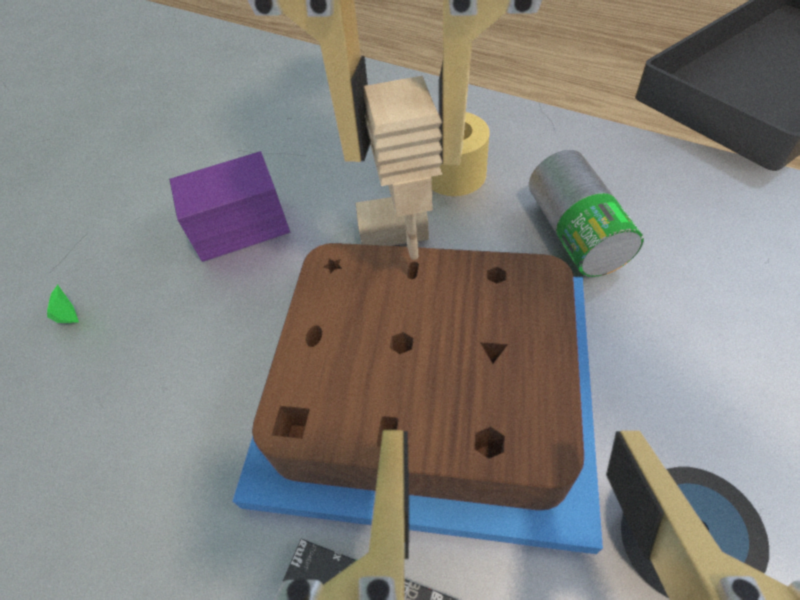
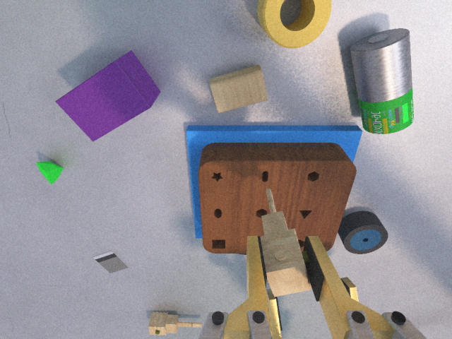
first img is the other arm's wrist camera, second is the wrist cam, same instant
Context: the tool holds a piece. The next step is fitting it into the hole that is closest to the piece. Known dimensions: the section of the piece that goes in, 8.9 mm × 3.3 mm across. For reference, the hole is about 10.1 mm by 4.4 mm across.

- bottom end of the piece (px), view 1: [412, 251]
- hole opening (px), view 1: [413, 270]
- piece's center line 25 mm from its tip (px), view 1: [409, 207]
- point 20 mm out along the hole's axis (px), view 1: [410, 239]
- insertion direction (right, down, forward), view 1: [0.08, 0.58, 0.81]
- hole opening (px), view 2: [265, 176]
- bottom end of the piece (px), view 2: [269, 192]
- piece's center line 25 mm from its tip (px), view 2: [274, 217]
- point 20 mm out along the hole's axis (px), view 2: [268, 193]
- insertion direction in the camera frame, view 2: [0.00, -0.55, 0.83]
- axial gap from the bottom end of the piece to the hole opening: 15.6 mm
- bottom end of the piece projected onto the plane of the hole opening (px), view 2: [266, 179]
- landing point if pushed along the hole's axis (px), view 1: [414, 275]
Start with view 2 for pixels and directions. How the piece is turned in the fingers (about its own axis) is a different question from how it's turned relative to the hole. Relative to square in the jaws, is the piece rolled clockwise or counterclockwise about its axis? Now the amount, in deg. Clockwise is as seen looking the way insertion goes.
counterclockwise, 19°
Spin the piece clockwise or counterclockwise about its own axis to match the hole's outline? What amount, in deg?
clockwise, 19°
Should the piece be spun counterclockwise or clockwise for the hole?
Clockwise
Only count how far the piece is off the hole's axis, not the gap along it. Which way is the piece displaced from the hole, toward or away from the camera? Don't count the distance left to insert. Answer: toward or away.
away
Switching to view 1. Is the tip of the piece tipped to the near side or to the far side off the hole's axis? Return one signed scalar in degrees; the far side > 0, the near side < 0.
0
